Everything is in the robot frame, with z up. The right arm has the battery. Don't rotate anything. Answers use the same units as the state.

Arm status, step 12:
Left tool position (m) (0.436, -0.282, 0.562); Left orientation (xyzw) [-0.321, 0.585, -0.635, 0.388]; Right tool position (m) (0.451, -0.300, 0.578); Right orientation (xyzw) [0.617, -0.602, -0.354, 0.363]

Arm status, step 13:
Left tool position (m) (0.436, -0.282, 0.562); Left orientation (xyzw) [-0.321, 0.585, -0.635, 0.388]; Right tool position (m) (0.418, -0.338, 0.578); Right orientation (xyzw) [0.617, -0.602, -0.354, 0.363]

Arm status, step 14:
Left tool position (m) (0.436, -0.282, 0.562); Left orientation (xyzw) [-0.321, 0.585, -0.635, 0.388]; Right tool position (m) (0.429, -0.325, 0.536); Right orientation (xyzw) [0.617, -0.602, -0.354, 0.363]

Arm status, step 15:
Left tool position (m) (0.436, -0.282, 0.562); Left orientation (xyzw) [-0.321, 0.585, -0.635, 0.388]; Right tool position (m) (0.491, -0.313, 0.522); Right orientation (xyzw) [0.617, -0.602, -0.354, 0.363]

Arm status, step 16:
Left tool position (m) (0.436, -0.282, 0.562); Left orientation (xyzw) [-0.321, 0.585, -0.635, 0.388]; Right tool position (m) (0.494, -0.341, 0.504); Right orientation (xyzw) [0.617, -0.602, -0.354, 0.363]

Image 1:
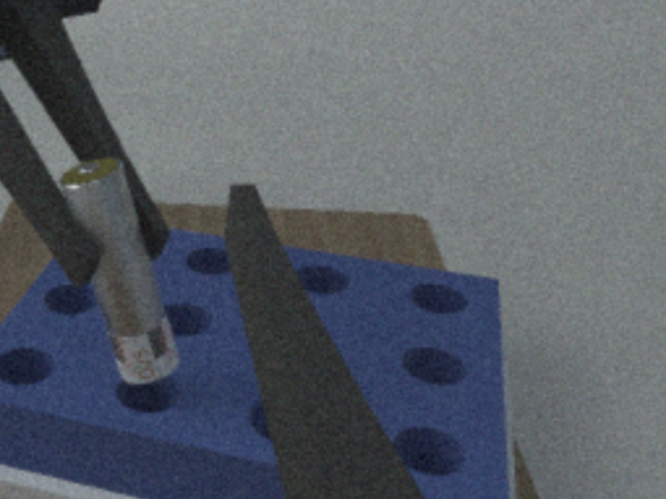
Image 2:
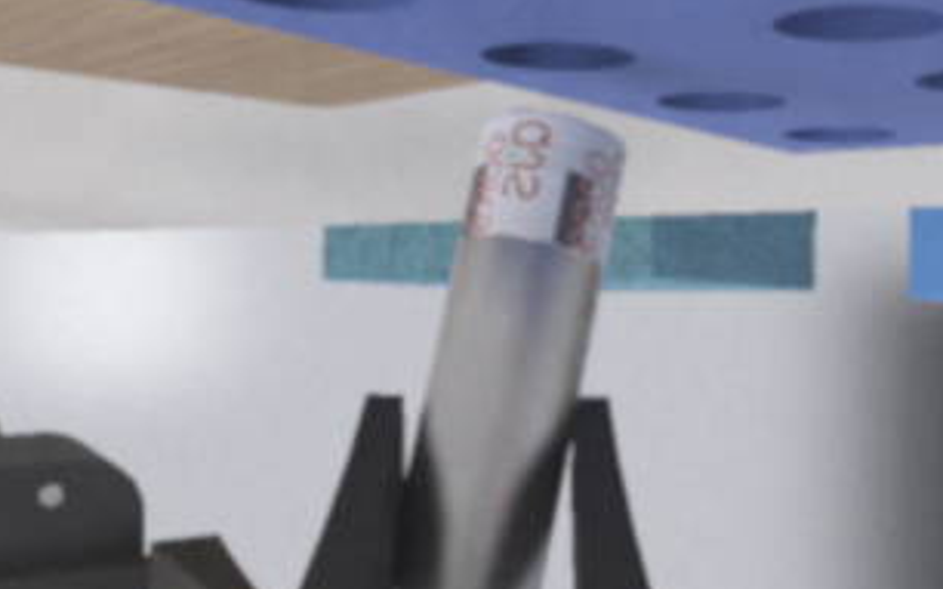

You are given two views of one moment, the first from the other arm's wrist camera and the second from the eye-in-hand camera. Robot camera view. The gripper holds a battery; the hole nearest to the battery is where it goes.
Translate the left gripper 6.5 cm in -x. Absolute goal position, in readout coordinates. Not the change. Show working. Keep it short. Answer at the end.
Now at (0.436, -0.282, 0.562)
Move by (-0.065, 0.000, 0.000)
x: 0.436 - 0.065 = 0.371
y: -0.282 + 0.000 = -0.282
z: 0.562 + 0.000 = 0.562
So: (0.371, -0.282, 0.562)
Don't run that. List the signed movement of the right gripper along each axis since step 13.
(0.076, -0.003, -0.074)
